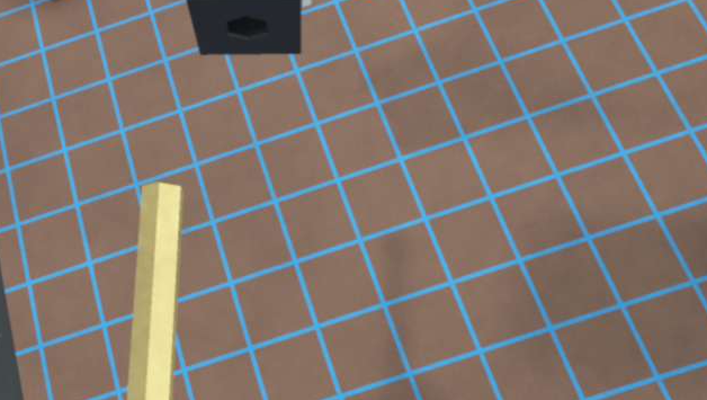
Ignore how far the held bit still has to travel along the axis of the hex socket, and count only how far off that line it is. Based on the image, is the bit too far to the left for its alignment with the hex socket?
Yes

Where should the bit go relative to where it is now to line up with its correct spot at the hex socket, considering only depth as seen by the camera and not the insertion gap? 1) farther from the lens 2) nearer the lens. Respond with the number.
2
